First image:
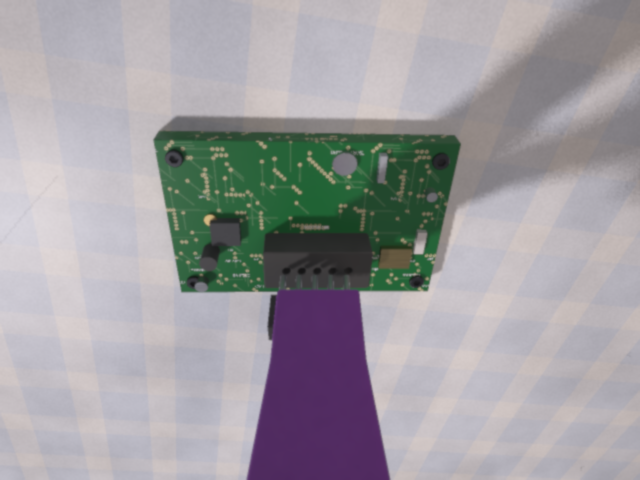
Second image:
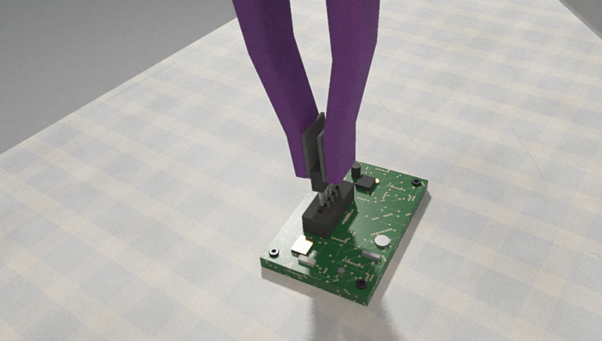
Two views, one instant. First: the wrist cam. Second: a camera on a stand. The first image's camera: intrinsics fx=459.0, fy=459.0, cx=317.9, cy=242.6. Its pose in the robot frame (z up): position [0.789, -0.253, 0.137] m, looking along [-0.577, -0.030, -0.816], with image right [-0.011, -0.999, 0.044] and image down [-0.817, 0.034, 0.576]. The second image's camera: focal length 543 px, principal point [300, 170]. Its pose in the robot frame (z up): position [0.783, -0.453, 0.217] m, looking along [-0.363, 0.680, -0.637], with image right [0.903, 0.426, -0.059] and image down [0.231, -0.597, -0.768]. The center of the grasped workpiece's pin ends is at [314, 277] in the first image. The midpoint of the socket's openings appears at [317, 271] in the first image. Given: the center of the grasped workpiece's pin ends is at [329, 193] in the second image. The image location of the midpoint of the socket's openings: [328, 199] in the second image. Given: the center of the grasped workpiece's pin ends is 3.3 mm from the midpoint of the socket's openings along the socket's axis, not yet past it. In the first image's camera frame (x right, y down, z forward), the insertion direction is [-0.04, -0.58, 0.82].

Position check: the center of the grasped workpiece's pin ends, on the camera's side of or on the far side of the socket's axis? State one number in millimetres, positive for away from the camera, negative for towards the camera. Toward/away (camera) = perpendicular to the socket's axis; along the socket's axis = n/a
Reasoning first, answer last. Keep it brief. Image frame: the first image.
The first image: leading end at [314, 277], socket at [317, 271]
The second image: leading end at [329, 193], socket at [328, 199]
Let g be the gap along the axis, d the offset away from the first image's camera, and s the offset to the right in the first image
s ≈ -1.1 mm
In the first image it looks 1.8 mm out along the axis: 0.63 g + 0.78 d = 1.8
In the second image it looks 0.8 mm across the axis (right is positive): -0.92 d - 0.38 s = 0.8
Solving: g = 3.4 mm, d = -0.4 mm
So: -0.4
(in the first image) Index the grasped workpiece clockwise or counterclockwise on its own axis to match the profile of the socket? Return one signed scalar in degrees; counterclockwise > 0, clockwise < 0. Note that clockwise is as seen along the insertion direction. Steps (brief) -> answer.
Across its leading end, its midline runs from [280, 277] to [349, 277]
Matched to the socket, that would run from [280, 276] to [349, 277]
So it's rolled about 2° counterclockwise
So: -2
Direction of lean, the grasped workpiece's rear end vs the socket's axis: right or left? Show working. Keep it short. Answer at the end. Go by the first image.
Leading end at [314, 277]
10 mm back along its center line: [314, 299]
If it were straight, that would be at [315, 297]
The difference has a component of 1.6 px left
At about 3.27 px/mm, that's 1.6 / 3.27 = 0.5 mm
Its rear end leans asin(0.5 / 10) = 3° that way, so its leading end points right
So: left
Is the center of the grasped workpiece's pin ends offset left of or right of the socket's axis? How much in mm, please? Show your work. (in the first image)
Leading end at [314, 277], socket at [317, 271]
Gap along the axis ≈ 3.3 mm
Pushed straight in, it lands at [314, 270]
Its miss has a component of 3.4 px left
Scale that way ≈ 3.04 px/mm
Offset = 3.4 / 3.04 = 1.1 mm
So: 1.1 mm left
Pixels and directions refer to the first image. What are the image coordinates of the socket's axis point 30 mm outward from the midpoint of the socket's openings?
[322, 339]
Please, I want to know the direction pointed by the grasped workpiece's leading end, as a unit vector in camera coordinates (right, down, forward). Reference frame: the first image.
[0.00, -0.65, 0.76]
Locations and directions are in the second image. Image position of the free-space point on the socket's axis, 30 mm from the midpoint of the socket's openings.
[327, 155]
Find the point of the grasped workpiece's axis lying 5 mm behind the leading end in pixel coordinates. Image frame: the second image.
[329, 185]
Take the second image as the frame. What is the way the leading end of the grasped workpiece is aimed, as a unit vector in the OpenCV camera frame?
[0.12, 0.81, 0.57]
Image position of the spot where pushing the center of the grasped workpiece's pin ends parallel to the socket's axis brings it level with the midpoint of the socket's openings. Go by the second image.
[330, 197]
